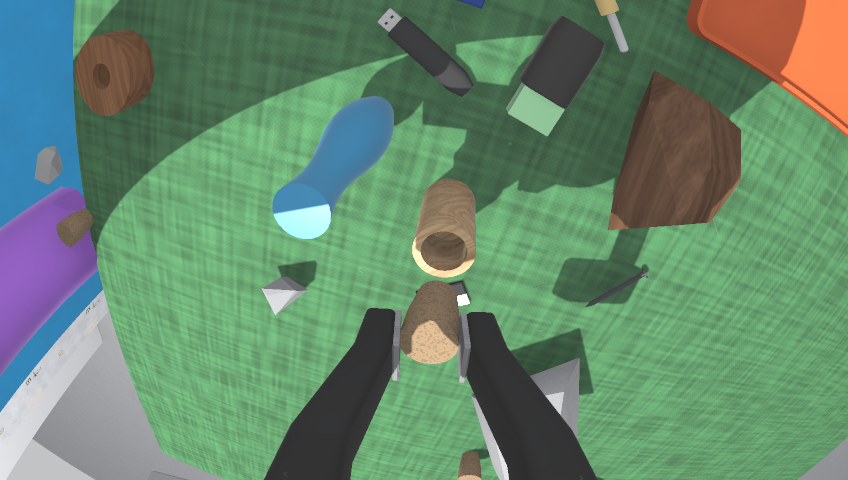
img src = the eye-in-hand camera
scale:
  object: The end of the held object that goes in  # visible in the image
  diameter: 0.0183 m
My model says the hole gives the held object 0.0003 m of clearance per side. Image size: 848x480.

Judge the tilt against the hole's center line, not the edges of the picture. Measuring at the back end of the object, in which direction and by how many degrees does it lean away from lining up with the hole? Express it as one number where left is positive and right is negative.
+3°
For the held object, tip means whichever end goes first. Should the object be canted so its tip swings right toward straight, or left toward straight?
Left
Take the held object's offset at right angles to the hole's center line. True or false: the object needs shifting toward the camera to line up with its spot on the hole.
True
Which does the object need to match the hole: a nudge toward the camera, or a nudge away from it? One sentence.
It needs a nudge toward the camera.
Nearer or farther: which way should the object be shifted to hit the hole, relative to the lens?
Nearer
